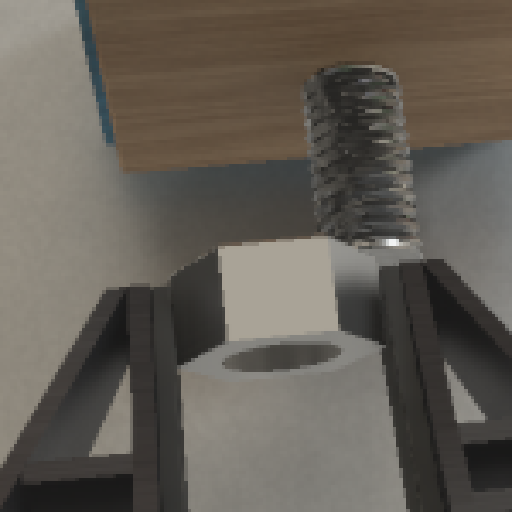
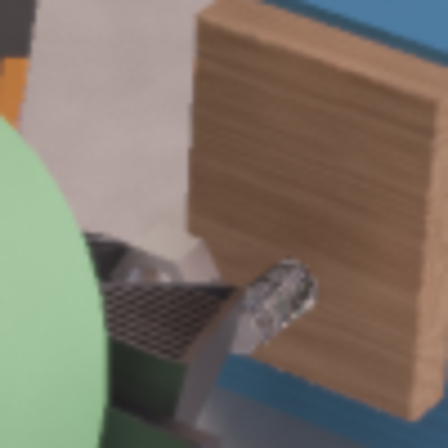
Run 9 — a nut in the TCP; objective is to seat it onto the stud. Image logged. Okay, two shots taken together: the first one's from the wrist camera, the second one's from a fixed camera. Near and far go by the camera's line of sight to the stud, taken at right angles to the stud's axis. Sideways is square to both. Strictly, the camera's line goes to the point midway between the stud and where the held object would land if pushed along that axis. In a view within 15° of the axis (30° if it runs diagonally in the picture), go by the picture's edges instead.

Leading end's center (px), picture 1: [271, 263]
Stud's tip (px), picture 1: [372, 264]
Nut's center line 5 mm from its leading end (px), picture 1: [279, 332]
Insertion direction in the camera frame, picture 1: [-0.09, -0.91, 0.41]
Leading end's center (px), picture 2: [181, 269]
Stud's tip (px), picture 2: [234, 330]
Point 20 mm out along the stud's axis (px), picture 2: [151, 393]
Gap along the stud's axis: 2 mm
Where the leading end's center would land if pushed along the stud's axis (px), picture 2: [189, 263]
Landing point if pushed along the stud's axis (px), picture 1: [269, 237]

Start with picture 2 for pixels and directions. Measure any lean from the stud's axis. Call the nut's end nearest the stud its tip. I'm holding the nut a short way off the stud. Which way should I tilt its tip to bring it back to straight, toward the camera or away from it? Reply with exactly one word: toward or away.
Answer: away

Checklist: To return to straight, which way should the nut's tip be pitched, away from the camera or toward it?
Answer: The tip should be pitched 2° away from the camera.
